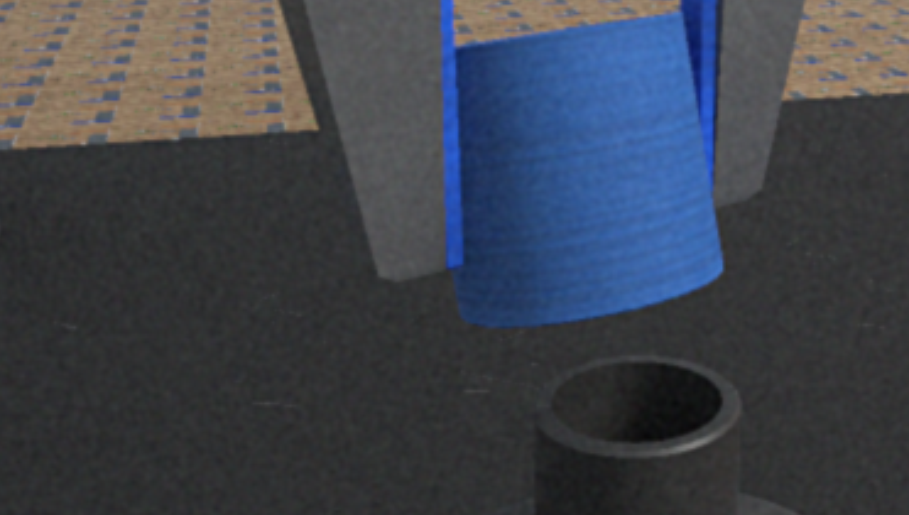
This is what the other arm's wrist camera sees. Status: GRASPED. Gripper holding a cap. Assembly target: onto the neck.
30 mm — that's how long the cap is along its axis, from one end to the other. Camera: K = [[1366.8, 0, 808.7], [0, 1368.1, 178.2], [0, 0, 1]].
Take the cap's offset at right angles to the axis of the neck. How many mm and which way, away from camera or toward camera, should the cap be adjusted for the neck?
2.2 mm away from the camera.

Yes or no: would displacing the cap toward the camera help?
No

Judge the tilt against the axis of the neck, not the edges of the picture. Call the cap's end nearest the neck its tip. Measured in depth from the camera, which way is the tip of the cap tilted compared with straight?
Toward the camera

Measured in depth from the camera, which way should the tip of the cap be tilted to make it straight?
Away from the camera

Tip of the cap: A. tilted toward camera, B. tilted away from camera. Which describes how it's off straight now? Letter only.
A

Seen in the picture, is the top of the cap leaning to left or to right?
left

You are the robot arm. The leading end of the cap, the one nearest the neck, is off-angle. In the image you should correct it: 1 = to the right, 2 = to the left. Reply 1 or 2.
2

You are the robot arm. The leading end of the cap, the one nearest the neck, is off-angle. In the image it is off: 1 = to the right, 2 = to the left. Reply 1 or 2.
1

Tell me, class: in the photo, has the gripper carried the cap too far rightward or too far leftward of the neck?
It has carried it too far leftward.

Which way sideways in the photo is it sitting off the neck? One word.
left
